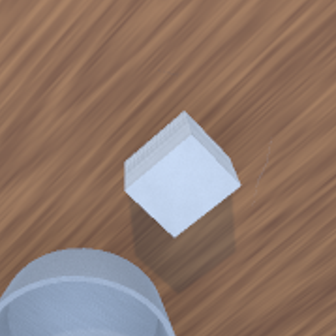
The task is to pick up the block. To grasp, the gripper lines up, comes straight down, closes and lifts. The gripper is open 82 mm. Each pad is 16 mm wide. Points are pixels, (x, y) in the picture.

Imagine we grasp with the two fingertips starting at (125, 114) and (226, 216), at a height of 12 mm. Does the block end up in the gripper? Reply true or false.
true
